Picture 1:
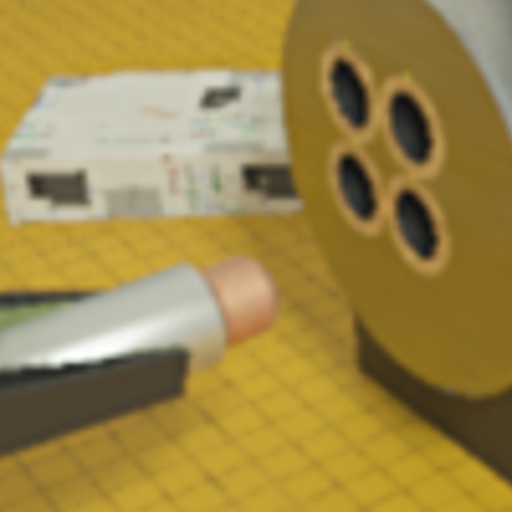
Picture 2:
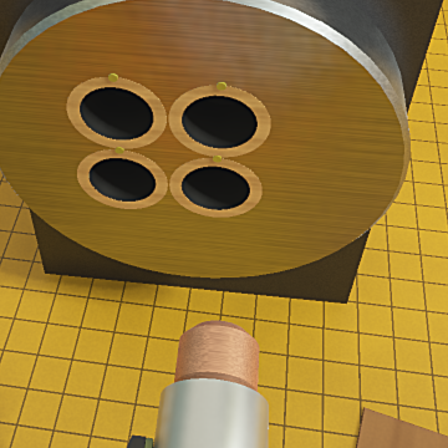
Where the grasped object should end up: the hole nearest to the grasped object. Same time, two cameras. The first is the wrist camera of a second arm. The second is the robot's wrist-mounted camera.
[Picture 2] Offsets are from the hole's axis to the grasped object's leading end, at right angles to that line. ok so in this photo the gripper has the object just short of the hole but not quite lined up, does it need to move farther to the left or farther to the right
farther to the left

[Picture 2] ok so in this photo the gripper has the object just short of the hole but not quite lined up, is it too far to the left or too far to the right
too far to the right

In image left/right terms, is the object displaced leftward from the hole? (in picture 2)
No

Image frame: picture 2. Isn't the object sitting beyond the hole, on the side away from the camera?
No
